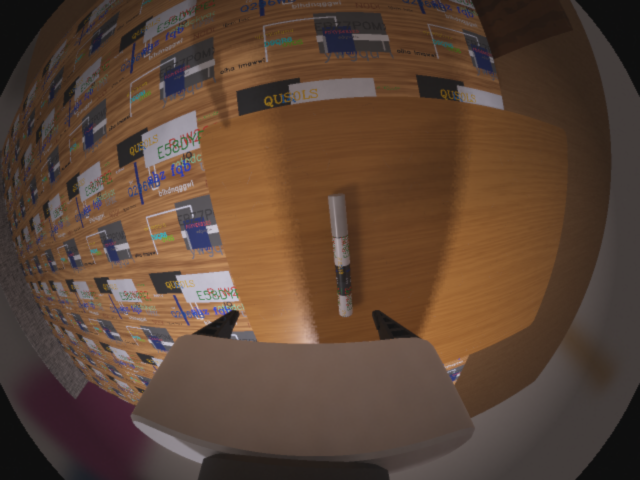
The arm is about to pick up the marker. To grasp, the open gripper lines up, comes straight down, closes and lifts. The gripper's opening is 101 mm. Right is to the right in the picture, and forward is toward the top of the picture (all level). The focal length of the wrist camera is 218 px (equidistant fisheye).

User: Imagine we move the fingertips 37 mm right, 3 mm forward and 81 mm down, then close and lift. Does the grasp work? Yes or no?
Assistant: Yes

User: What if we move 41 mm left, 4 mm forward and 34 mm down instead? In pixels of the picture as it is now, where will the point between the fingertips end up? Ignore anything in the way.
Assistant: (259, 285)

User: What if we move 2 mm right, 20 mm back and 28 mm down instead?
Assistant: (309, 312)

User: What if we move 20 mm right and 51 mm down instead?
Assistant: (328, 280)

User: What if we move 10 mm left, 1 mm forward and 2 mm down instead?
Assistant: (290, 312)
